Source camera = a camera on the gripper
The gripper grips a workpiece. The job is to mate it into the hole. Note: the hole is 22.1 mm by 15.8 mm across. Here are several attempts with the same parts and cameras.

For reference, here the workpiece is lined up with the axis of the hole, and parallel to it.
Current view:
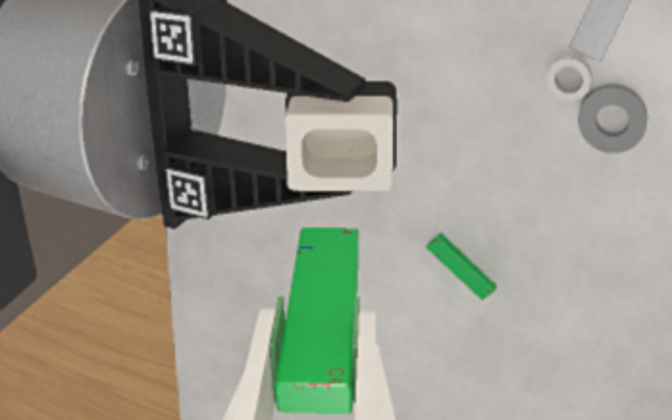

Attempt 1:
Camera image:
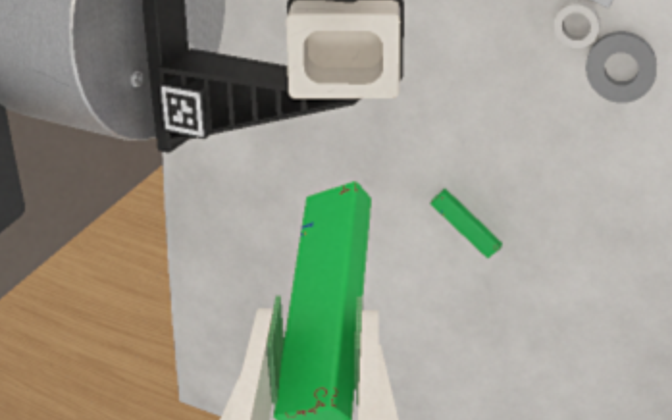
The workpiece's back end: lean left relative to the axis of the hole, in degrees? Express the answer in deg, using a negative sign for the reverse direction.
+1

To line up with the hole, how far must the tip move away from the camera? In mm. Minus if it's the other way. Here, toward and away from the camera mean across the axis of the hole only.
-16

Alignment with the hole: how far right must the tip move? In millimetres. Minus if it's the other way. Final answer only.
-3
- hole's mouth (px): [343, 57]
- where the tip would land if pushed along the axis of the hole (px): [347, 112]
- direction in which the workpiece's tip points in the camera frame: [0.06, -0.69, 0.72]

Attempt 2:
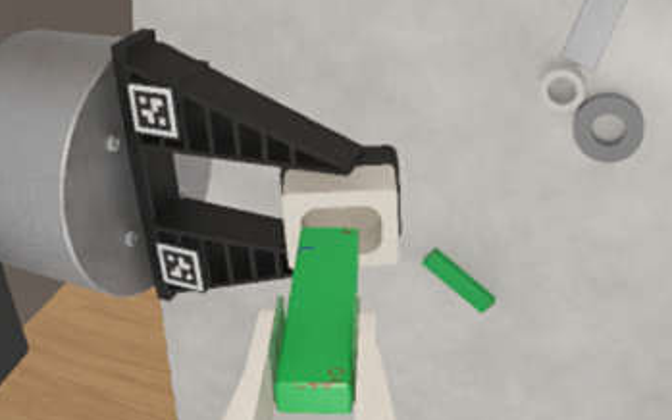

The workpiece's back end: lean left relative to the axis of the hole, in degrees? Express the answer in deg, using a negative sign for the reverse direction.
+3

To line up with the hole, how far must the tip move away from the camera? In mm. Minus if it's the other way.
+13

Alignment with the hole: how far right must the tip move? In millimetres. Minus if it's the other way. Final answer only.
+3
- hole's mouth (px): [341, 231]
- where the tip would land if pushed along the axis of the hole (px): [330, 190]
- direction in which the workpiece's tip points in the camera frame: [0.00, -0.38, 0.93]

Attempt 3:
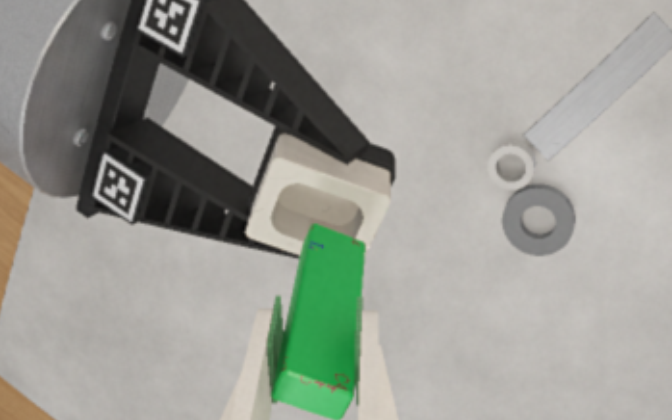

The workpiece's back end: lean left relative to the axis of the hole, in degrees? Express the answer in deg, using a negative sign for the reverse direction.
+2

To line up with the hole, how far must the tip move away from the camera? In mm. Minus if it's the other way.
-1

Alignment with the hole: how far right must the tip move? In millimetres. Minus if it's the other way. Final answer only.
-5
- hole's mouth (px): [316, 218]
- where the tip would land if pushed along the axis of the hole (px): [335, 224]
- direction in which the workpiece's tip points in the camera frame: [0.02, -0.35, 0.94]

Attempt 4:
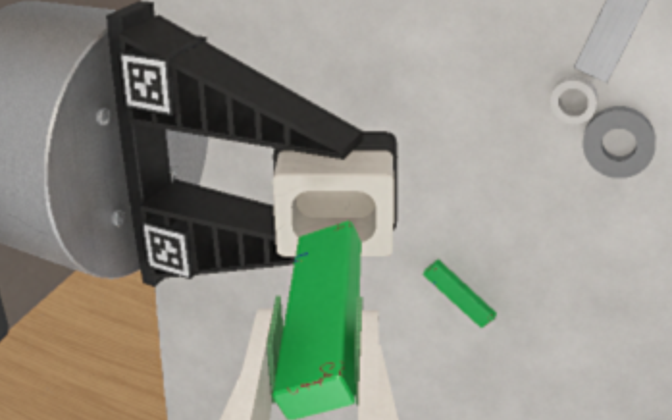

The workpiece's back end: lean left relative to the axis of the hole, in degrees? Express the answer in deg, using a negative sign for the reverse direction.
+1

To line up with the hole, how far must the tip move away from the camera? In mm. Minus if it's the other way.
+4

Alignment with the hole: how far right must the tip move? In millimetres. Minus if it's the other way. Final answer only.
0
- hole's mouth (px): [333, 217]
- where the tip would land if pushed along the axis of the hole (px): [332, 205]
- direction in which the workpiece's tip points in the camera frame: [0.00, -0.38, 0.93]

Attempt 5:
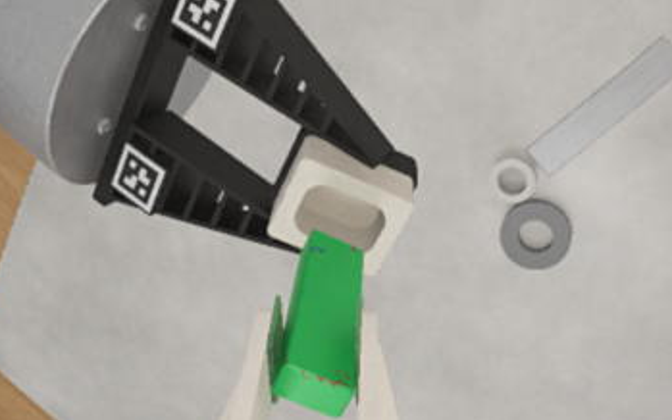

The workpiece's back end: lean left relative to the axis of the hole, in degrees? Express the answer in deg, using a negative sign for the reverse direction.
+1

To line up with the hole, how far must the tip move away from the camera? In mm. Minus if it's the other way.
-2

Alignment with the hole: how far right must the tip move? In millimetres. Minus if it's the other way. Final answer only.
+1
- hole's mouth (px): [339, 220]
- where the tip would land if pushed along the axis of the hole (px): [335, 227]
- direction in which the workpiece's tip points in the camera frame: [0.02, -0.30, 0.95]

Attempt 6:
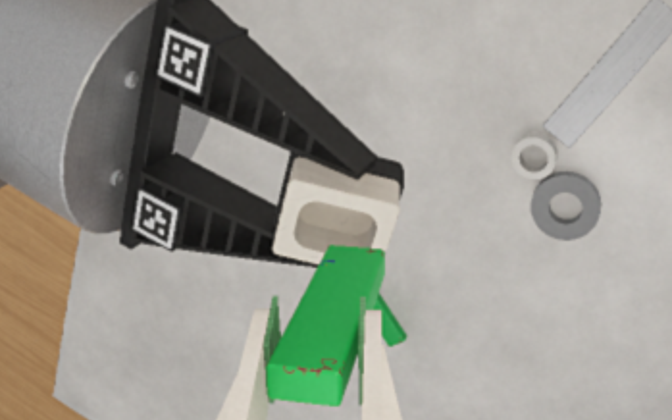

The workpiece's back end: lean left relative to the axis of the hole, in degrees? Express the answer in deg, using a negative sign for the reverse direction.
+9

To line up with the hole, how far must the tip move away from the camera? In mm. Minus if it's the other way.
+9

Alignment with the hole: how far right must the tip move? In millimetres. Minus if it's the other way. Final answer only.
-6
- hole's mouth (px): [335, 230]
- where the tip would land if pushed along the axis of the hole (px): [359, 205]
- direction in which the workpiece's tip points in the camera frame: [0.15, -0.23, 0.96]

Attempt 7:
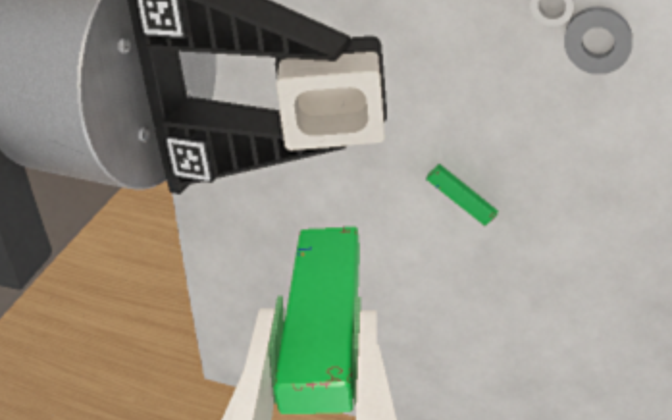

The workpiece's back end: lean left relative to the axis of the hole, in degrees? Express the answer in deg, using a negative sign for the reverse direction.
+3

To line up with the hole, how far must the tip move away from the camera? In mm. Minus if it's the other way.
-2

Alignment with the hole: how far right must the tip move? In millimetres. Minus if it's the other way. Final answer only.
0
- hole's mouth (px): [331, 112]
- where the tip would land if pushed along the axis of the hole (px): [332, 118]
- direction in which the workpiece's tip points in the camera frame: [0.00, -0.38, 0.93]
